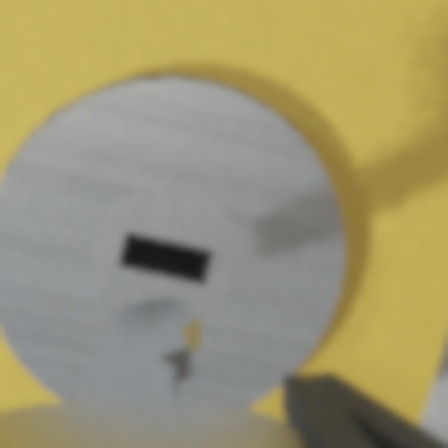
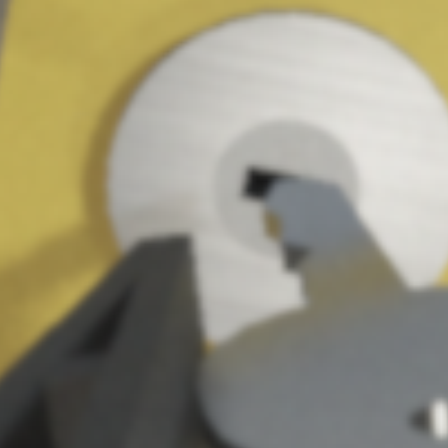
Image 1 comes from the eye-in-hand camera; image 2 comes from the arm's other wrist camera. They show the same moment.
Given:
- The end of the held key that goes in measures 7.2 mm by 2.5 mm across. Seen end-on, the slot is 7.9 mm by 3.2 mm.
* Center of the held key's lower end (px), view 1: (167, 313)
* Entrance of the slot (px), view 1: (165, 258)
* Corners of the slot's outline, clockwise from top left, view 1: (126, 231), (213, 250), (204, 285), (117, 266)
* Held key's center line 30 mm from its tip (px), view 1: (117, 430)
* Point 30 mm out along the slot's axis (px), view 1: (199, 360)
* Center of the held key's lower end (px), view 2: (291, 193)
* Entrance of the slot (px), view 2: (286, 190)
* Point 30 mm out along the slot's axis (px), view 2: (280, 314)
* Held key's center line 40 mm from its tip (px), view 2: (404, 381)
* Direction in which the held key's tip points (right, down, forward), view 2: [-0.31, -0.37, 0.88]
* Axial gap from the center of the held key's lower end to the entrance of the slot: 9 mm
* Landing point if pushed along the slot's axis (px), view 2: (292, 163)
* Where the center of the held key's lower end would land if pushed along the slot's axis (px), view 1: (159, 285)

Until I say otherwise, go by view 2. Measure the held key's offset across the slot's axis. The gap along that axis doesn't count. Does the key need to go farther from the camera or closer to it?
Farther from the camera, by 3 mm.

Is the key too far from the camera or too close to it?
Too close to the camera, by 3 mm.

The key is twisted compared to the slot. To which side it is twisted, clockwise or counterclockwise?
Counterclockwise

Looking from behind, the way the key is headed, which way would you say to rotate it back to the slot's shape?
Clockwise.

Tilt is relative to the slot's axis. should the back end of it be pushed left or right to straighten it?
left

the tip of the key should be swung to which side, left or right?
right

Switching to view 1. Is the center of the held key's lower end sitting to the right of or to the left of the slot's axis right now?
Left
